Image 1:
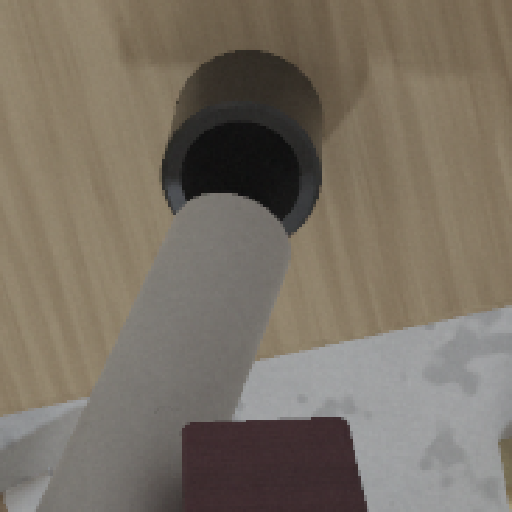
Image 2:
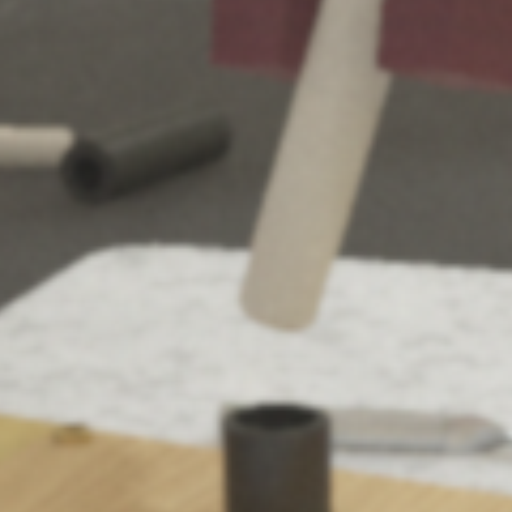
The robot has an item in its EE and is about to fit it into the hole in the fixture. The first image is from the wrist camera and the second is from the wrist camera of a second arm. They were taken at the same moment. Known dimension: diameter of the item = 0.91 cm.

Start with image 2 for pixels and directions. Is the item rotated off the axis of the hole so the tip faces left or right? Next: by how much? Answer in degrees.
Left, 18°

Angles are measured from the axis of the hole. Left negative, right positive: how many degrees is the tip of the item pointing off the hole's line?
-18°

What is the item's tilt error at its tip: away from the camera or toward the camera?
The tip is off by 2° toward the camera.

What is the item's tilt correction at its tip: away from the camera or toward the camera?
The tip needs 2° away from the camera.

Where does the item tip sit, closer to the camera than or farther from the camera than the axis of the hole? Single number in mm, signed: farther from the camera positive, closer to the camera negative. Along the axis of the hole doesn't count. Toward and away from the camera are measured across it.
0.1

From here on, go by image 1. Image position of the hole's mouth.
(240, 178)

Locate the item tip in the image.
(234, 234)

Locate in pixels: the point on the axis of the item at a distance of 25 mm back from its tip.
(133, 473)

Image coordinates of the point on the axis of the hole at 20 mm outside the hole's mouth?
(225, 286)

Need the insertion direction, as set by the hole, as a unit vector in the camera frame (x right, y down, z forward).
[0.04, -0.23, 0.97]

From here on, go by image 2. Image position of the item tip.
(272, 322)

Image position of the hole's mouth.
(276, 416)

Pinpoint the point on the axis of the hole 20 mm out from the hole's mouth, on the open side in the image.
(271, 243)

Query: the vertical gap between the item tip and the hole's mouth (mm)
11.0 mm

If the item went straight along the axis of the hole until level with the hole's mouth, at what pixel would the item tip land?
(275, 416)

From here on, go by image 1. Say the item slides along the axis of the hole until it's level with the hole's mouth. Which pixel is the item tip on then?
(242, 178)

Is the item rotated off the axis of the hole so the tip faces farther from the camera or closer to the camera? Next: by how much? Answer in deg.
Closer, 15°

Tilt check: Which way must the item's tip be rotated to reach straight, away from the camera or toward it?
The tip must be rotated 15° away from the camera.
